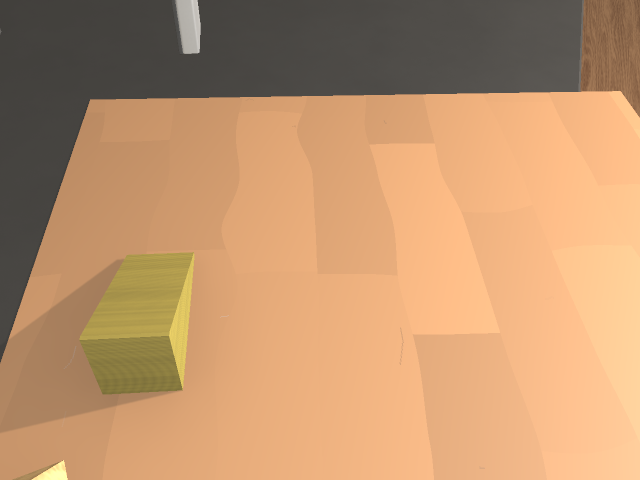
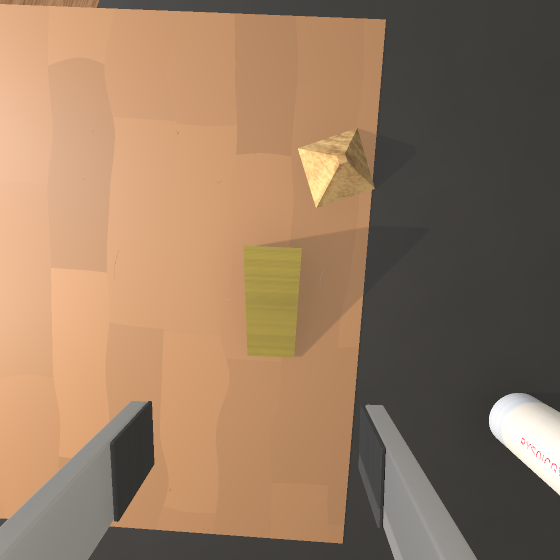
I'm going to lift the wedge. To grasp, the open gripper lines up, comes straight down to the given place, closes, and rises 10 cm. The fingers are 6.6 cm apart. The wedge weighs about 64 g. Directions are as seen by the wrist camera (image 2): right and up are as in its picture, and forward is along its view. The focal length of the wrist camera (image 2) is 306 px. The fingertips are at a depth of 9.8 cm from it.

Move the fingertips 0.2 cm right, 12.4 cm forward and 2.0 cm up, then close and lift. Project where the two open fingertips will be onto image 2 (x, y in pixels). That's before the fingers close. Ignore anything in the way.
(226, 320) and (317, 320)

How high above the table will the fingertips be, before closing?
1.6 cm

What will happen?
It's held firmly, and lifts cleanly.

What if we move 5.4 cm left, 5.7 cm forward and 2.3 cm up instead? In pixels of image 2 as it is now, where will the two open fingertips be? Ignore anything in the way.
(93, 332) and (222, 333)

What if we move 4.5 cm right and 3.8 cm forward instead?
(290, 390) and (440, 392)
